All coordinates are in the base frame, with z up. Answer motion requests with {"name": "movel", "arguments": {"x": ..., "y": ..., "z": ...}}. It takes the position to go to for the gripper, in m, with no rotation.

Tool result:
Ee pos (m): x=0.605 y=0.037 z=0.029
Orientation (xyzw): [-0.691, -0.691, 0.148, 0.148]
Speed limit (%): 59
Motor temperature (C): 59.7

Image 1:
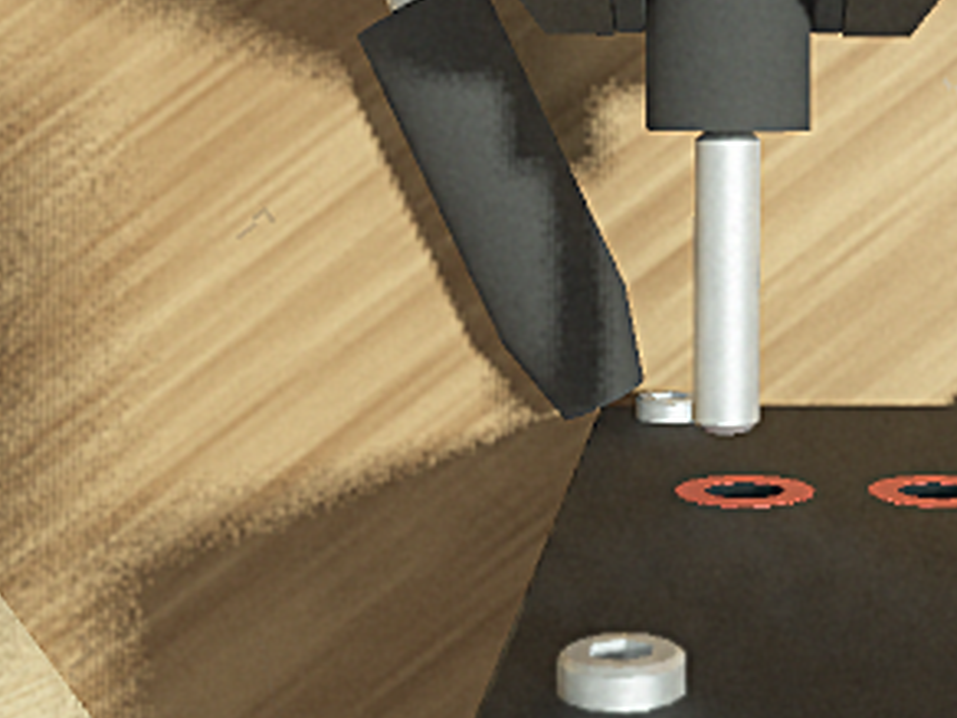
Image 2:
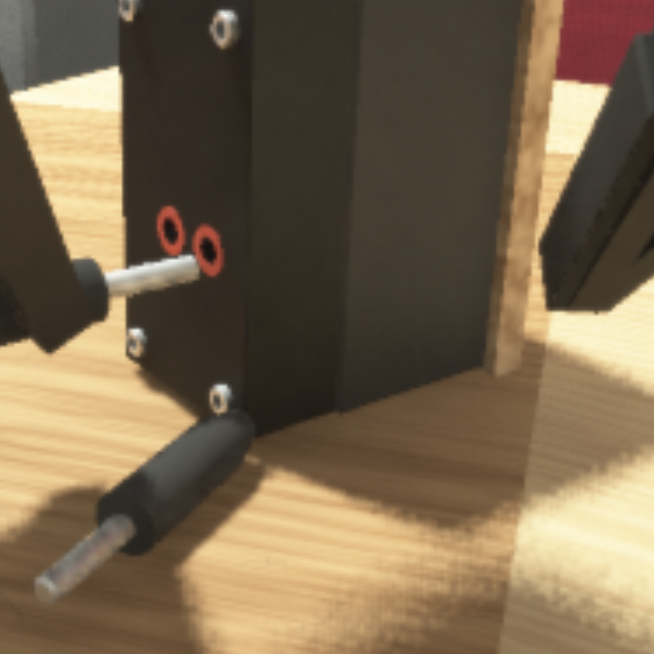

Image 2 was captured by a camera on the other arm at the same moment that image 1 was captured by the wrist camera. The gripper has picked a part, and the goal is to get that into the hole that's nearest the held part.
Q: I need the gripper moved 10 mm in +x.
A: {"name": "movel", "arguments": {"x": 0.615, "y": 0.037, "z": 0.029}}
